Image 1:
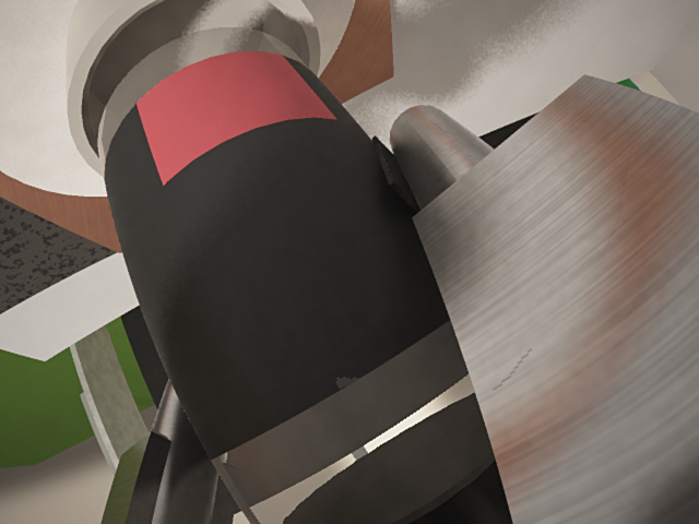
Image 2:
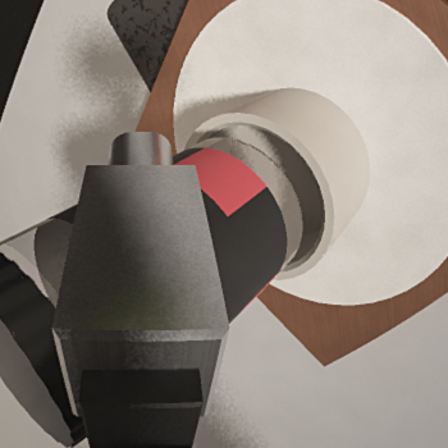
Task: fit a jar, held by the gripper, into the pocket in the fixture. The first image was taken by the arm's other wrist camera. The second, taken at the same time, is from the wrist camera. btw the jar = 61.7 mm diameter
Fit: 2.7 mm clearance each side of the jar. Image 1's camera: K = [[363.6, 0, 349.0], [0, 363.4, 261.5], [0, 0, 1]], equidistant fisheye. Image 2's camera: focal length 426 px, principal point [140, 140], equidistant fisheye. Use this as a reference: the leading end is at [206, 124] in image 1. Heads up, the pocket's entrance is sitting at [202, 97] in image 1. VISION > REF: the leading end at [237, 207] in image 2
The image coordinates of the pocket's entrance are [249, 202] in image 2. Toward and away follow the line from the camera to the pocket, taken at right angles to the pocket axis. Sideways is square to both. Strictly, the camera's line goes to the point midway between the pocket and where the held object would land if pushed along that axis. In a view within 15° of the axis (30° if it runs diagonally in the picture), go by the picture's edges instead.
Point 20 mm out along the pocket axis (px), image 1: [224, 140]
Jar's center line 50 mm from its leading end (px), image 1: [287, 273]
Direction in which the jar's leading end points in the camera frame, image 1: [-0.52, -0.80, 0.28]
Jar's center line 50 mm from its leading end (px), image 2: [152, 269]
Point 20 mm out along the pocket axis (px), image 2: [222, 222]
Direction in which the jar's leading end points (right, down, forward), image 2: [0.71, -0.31, 0.63]
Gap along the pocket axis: 10.4 mm
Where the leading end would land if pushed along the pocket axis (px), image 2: [250, 197]
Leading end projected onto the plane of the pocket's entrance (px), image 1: [196, 104]
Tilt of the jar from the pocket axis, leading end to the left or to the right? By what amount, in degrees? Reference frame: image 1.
0°
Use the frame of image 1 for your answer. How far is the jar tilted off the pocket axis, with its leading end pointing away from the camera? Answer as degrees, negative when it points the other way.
0
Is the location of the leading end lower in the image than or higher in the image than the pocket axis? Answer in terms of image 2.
Higher
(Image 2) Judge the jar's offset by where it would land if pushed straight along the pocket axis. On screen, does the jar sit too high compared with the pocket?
Yes
